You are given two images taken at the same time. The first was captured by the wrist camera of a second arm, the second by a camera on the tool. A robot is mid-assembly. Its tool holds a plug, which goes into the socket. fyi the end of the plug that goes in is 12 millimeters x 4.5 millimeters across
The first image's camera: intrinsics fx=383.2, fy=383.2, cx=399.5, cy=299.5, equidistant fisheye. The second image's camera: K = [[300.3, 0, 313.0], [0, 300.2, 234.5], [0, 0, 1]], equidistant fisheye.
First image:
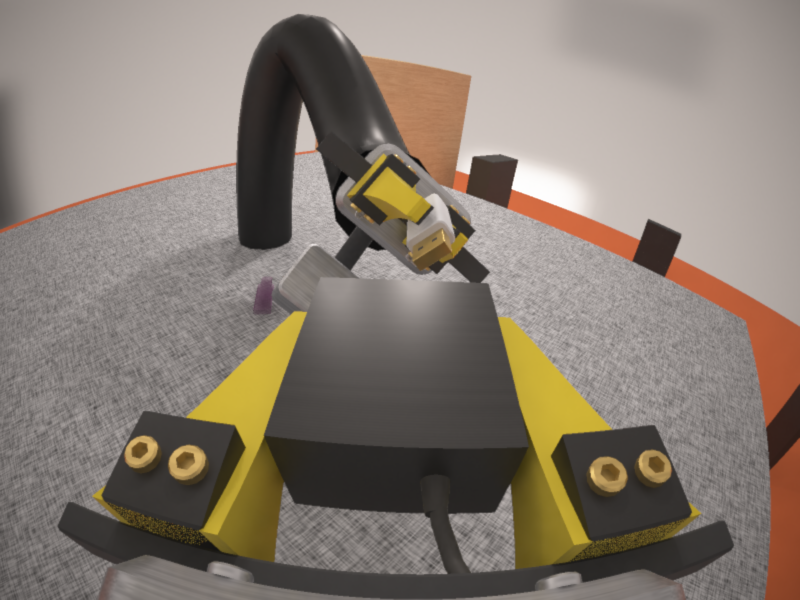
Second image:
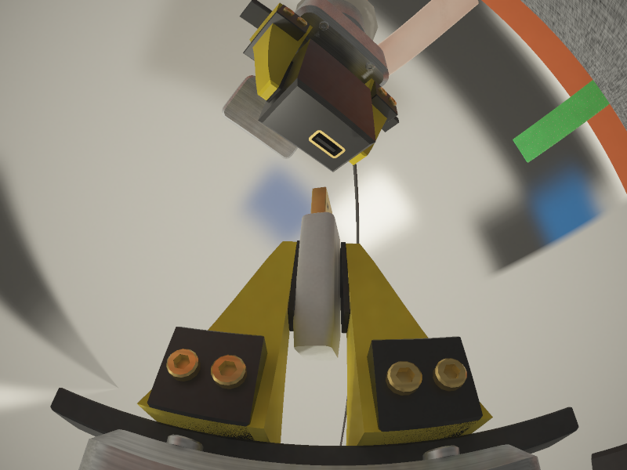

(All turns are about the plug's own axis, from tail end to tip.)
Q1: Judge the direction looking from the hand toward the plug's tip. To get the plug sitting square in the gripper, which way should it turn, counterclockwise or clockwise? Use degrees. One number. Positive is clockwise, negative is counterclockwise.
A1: 12
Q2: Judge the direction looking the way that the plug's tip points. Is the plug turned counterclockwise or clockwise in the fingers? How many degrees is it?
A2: 12 degrees counterclockwise
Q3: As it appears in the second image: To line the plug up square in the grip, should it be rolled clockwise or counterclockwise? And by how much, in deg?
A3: 12 degrees clockwise
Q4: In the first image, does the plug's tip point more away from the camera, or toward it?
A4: Toward
